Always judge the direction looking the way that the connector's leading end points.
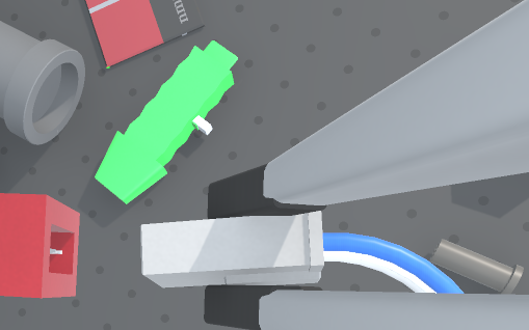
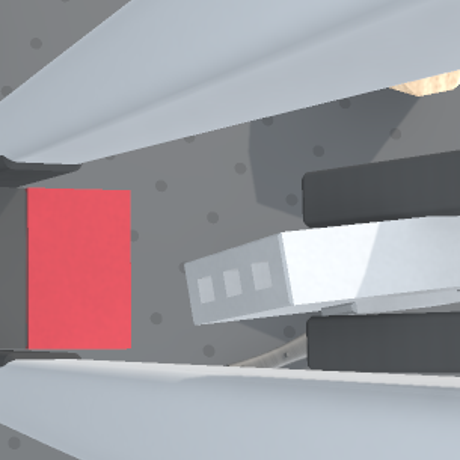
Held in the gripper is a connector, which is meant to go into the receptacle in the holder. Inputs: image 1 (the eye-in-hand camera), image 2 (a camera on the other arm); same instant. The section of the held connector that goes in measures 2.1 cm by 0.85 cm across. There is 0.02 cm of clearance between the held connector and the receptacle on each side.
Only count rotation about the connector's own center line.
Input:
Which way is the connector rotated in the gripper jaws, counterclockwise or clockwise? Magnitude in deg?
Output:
5.5 degrees clockwise
